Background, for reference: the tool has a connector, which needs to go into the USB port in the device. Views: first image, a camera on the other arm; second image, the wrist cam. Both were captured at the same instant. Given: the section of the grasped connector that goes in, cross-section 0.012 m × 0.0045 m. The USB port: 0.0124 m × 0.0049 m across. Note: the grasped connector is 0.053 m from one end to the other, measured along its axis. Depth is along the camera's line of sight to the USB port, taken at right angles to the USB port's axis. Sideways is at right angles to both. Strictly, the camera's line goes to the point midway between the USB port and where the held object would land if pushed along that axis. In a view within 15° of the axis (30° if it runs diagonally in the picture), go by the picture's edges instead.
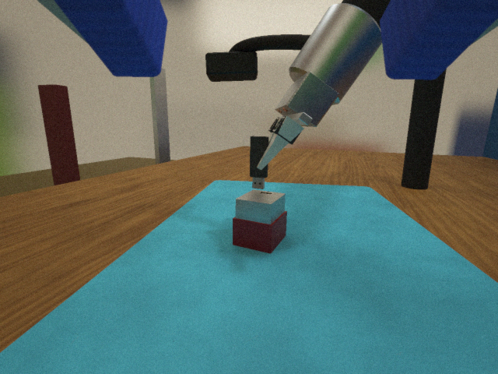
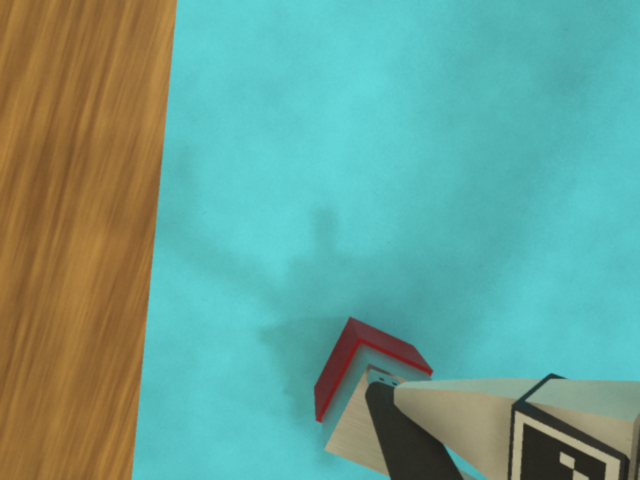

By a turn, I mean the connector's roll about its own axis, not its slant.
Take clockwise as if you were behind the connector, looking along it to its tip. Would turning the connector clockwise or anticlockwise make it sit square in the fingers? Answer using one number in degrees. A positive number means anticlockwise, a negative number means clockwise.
22.7
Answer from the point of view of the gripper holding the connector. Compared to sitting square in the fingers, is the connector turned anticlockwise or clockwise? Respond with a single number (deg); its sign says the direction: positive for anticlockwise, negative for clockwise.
-22.7
